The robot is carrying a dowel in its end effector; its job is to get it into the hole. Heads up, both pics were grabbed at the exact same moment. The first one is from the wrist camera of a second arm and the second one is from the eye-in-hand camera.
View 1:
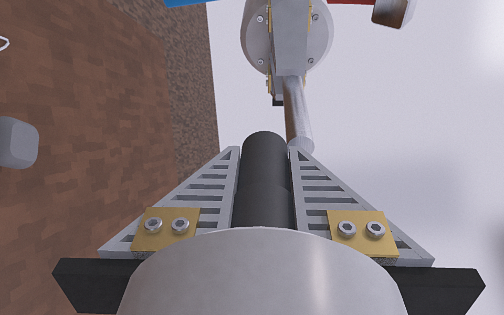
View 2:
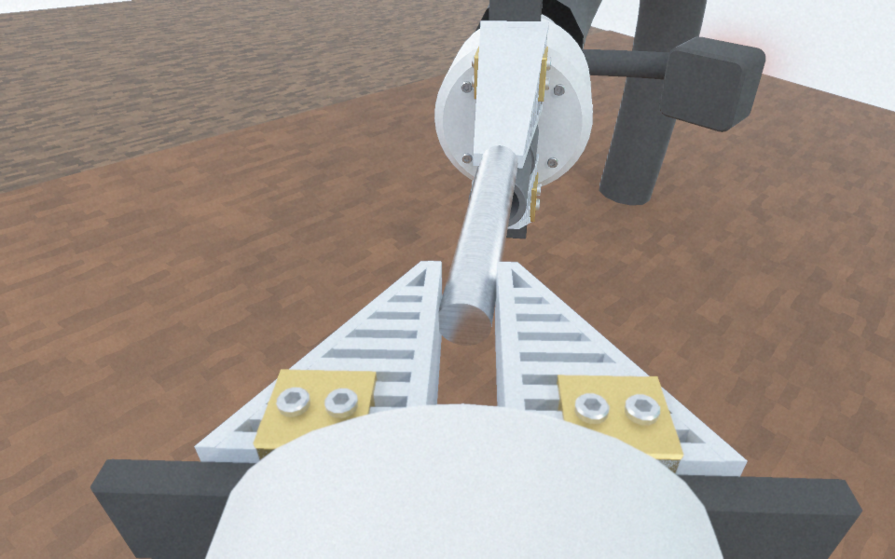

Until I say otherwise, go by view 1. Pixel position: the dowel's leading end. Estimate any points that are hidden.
(300, 147)

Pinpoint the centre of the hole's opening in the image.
(264, 149)

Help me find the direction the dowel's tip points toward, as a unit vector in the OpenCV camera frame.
[-0.05, 0.60, -0.80]

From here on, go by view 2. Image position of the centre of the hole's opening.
(497, 203)

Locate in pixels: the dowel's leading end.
(499, 163)

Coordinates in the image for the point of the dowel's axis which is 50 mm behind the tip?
(481, 243)

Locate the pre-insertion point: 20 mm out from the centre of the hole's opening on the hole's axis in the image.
(491, 233)

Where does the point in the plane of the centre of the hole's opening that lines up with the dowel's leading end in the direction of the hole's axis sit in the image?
(499, 161)

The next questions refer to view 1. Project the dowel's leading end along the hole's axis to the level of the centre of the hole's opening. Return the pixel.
(300, 149)
